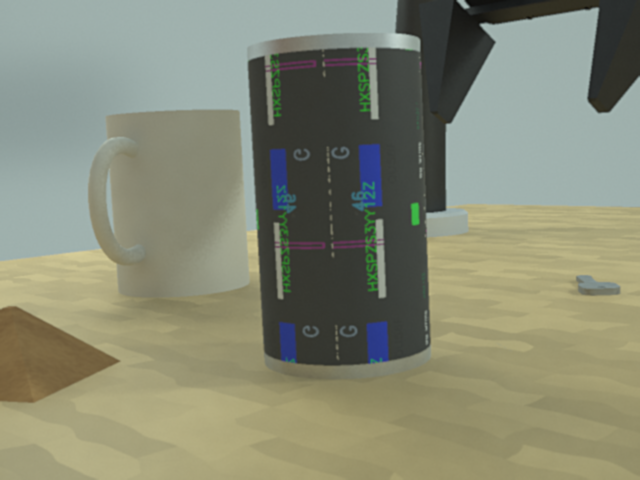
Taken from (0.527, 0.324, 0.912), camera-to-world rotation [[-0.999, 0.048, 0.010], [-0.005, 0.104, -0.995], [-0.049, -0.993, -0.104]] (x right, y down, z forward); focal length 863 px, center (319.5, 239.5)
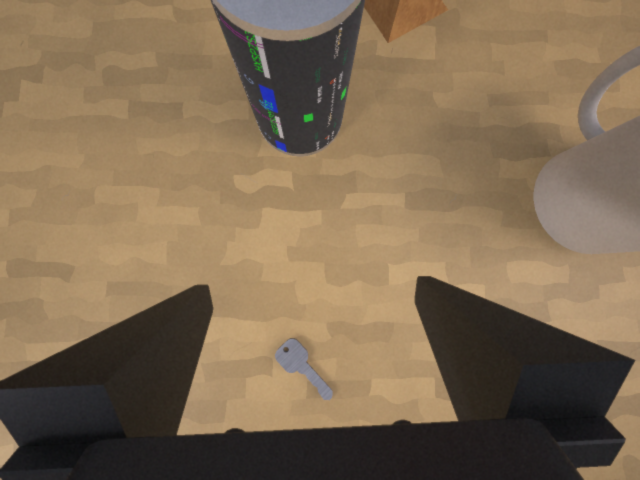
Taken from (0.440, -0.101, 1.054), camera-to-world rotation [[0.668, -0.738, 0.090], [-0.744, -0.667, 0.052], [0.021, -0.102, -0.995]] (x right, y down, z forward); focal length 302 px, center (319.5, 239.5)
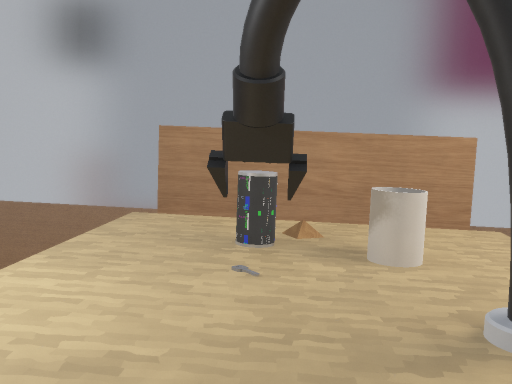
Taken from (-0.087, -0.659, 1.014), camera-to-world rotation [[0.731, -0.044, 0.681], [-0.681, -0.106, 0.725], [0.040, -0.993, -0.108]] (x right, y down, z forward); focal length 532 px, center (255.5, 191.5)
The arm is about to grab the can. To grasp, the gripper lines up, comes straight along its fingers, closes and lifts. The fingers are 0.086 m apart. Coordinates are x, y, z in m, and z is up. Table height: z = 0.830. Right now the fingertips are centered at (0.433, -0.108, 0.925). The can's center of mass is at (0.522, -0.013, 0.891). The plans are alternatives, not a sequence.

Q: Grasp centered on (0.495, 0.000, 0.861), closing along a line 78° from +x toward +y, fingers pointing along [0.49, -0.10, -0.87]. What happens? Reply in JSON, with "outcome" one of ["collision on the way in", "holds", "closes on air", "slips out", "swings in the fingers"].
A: {"outcome": "slips out"}

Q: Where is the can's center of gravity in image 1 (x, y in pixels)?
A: (340, 204)

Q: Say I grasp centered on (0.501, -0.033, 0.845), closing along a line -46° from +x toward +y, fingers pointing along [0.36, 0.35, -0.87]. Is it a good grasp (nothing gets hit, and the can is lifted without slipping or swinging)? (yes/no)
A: no

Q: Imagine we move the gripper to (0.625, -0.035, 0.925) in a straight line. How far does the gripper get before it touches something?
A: About 0.100 m

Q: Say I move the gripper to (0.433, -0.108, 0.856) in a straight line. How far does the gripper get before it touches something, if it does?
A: All the way
